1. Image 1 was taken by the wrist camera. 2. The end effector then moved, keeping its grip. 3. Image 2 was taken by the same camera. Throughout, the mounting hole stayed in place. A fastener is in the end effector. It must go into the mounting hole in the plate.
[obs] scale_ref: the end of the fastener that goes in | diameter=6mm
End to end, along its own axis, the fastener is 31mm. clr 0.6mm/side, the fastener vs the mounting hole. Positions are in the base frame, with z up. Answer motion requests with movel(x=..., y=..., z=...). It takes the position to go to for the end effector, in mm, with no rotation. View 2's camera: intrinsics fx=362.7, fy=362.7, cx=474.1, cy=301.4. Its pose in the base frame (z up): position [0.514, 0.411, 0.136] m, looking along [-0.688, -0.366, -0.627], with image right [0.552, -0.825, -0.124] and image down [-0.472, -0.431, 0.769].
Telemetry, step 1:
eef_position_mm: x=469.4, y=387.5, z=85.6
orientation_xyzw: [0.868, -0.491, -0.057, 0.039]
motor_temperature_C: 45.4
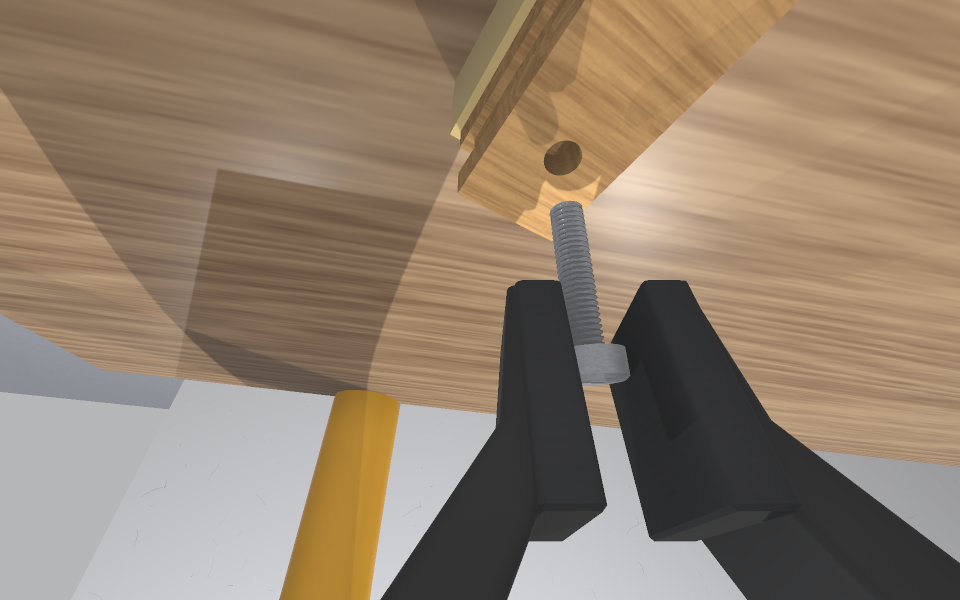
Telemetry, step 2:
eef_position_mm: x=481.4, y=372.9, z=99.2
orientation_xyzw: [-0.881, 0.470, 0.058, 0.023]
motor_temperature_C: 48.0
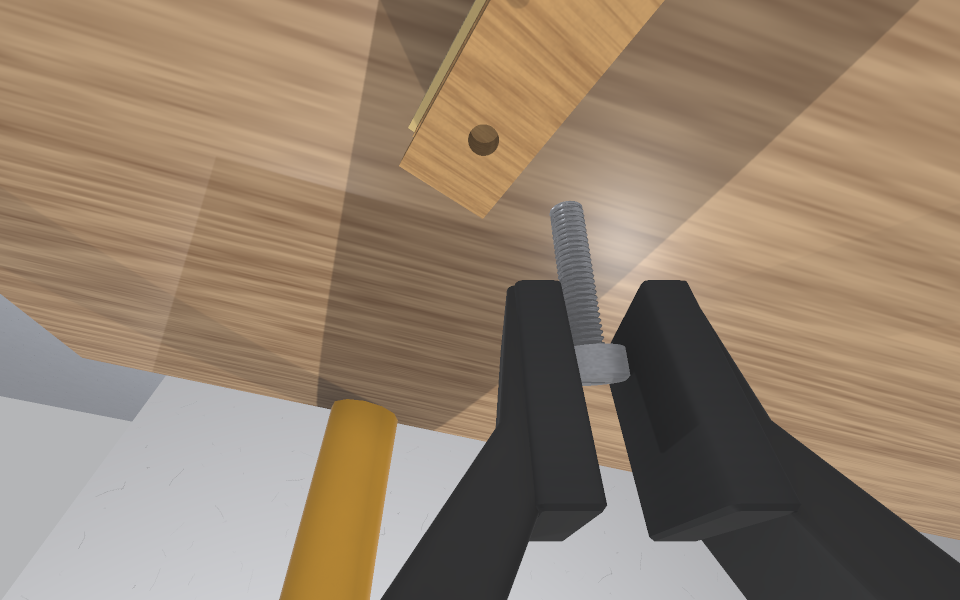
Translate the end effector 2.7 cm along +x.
movel(x=508.4, y=372.9, z=99.2)
